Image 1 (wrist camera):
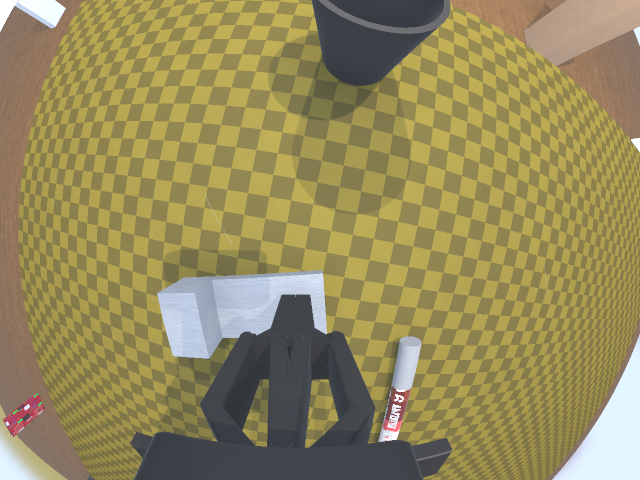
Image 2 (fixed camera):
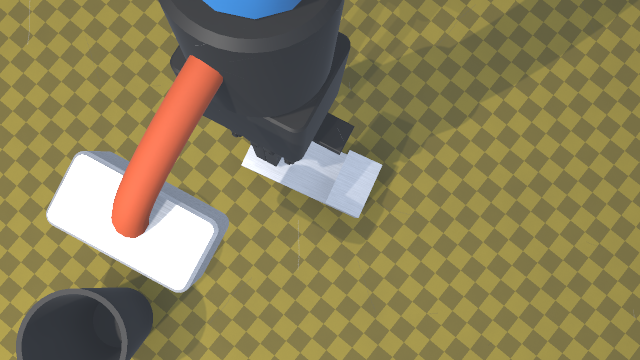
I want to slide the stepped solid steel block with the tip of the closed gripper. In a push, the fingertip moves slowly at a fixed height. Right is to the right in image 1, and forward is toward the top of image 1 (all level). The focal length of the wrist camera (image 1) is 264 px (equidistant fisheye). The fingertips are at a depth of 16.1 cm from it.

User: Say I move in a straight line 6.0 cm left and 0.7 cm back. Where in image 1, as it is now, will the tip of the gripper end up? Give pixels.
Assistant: (207, 316)

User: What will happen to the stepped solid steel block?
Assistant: It slides along with almost no turn.

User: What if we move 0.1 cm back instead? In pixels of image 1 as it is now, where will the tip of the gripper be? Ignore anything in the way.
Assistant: (296, 311)
